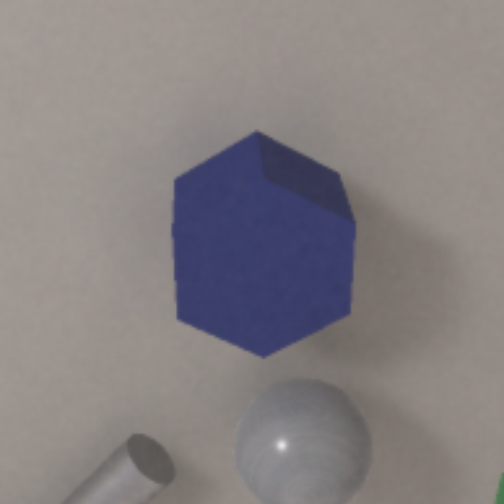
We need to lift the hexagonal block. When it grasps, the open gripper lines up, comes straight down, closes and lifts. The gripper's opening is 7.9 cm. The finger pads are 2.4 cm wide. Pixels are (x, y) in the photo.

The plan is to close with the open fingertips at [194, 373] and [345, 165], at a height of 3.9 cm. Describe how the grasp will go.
The fingers miss it, and close on air.
